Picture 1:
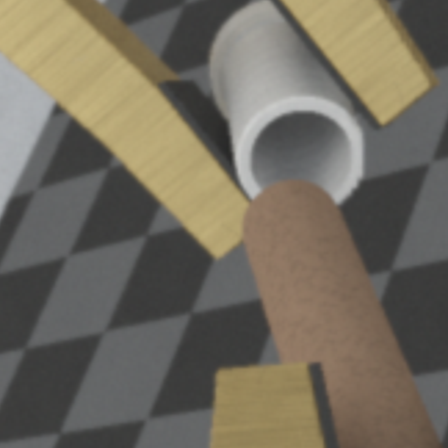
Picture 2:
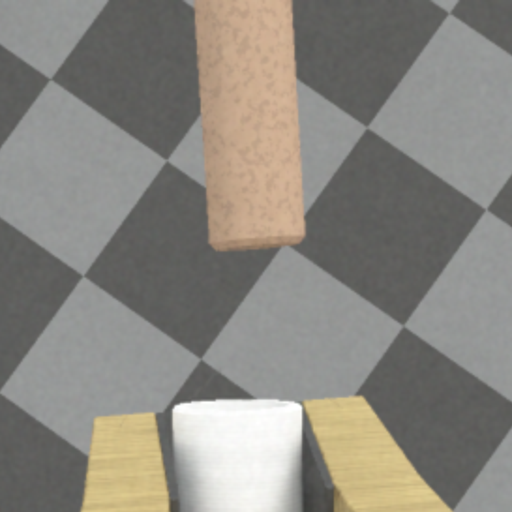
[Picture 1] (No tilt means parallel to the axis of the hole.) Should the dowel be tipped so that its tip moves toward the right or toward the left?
Its tip should move toward the right.
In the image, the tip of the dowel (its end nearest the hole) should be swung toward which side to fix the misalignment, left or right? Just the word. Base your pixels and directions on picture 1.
right
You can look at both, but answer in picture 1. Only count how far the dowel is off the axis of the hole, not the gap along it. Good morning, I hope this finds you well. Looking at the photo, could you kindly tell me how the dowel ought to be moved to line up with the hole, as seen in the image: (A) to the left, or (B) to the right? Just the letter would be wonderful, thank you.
B
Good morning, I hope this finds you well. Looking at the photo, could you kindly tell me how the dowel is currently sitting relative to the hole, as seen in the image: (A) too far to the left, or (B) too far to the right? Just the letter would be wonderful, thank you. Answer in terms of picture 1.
A
